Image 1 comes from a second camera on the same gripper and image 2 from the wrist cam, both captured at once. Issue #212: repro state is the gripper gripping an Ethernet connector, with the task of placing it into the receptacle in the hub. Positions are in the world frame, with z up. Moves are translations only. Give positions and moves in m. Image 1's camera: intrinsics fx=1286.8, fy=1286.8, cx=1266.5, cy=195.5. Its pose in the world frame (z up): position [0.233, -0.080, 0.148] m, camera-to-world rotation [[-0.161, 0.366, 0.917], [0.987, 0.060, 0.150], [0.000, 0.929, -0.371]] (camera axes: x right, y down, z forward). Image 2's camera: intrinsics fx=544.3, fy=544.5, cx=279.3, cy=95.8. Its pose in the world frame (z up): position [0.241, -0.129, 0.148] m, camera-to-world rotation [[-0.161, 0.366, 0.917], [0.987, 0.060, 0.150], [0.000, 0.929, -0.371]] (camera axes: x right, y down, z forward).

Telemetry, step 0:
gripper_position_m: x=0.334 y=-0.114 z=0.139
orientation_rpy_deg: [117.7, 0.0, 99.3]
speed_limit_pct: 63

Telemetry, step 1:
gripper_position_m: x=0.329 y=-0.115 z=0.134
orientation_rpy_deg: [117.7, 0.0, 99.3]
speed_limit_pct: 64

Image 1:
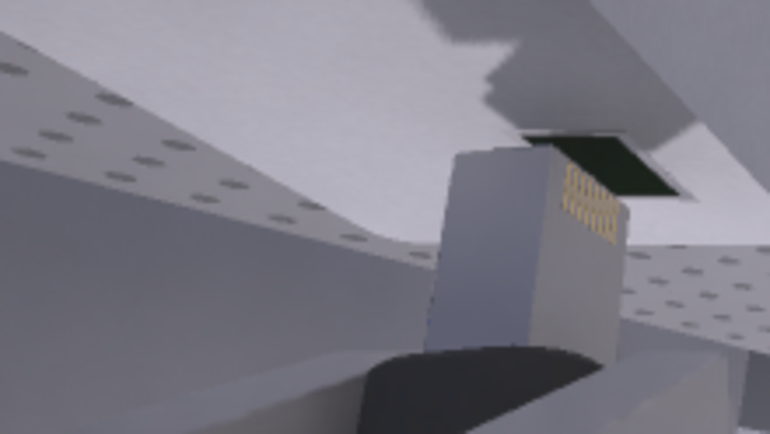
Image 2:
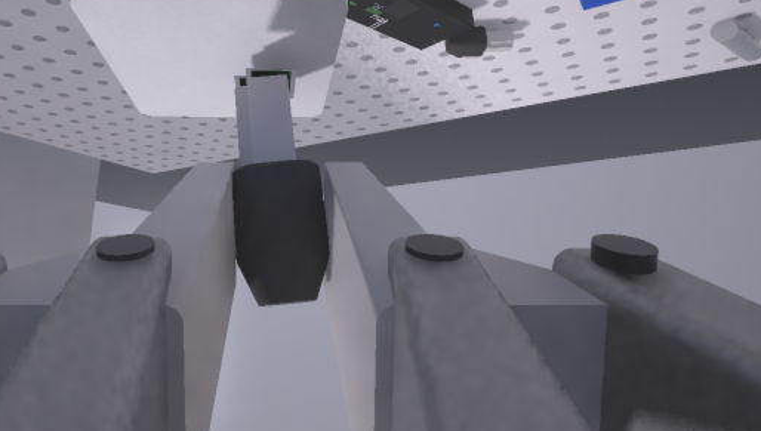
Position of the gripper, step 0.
x=0.334 y=-0.114 z=0.139
